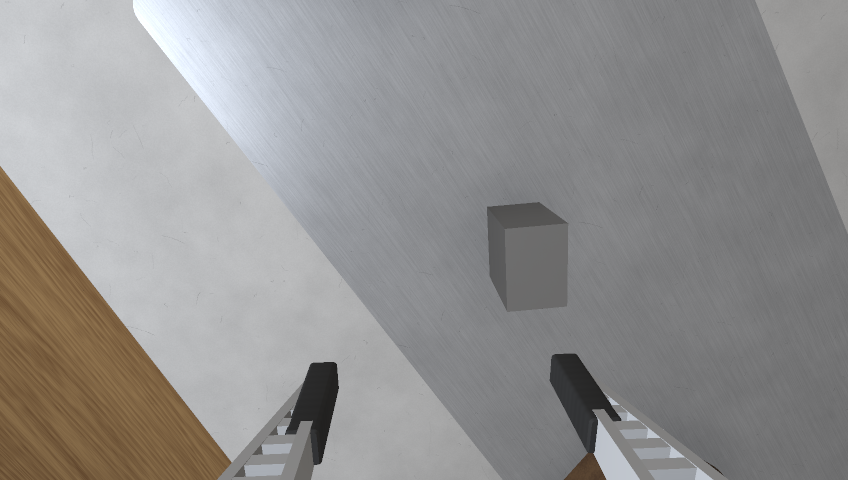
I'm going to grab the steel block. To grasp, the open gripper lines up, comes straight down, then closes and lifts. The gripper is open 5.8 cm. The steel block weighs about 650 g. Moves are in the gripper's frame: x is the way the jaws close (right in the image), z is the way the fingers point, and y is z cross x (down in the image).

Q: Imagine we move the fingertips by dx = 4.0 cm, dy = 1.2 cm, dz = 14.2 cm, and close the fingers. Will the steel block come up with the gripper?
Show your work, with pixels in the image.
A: Open fingertips: (443, 250) and (541, 248)
Their height above the table: 2.7 cm
Way in: a finger hits the steel block at (558, 255).
Answer: No
